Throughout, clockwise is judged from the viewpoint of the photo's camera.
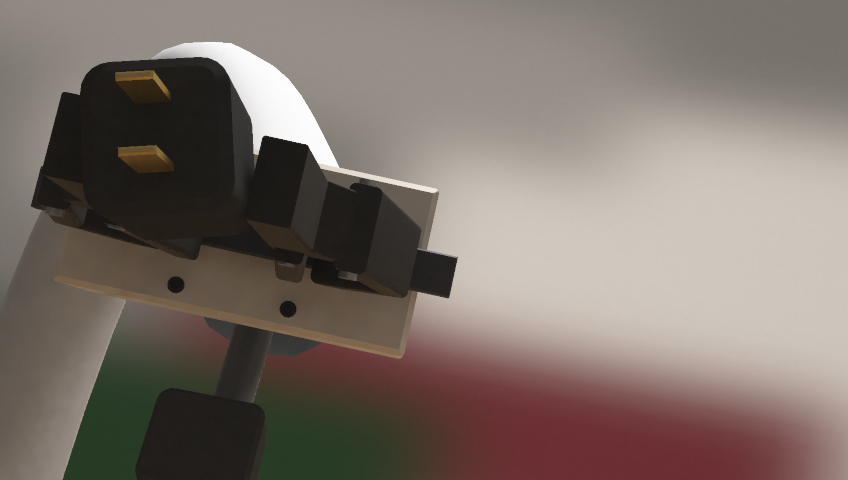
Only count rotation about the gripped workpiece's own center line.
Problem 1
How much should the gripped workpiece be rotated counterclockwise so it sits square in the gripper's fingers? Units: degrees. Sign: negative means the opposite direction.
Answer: -16
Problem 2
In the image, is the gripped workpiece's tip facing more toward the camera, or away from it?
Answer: Toward
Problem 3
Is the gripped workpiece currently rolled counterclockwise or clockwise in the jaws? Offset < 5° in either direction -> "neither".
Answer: Counterclockwise
